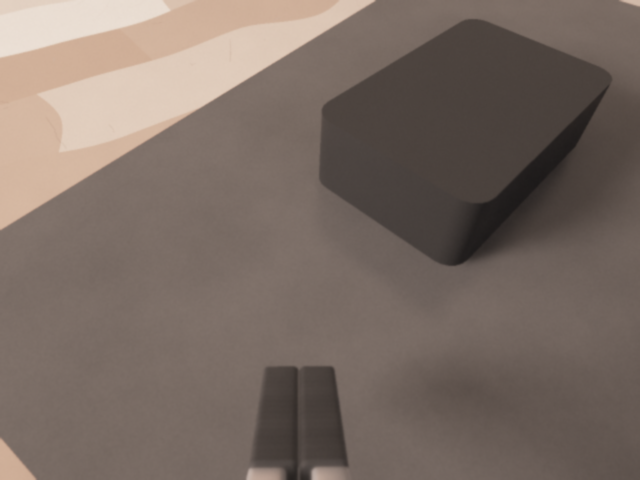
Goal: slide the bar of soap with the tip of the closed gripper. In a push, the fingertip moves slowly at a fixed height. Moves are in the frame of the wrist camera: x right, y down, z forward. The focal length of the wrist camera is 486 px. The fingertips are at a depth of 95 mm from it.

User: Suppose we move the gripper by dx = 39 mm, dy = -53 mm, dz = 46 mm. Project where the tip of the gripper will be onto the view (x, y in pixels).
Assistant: (439, 154)

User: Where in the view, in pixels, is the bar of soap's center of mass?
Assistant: (464, 125)

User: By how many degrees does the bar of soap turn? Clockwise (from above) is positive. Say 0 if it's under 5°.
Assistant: 0

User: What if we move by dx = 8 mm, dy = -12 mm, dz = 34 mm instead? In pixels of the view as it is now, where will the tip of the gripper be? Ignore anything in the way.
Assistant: (335, 299)
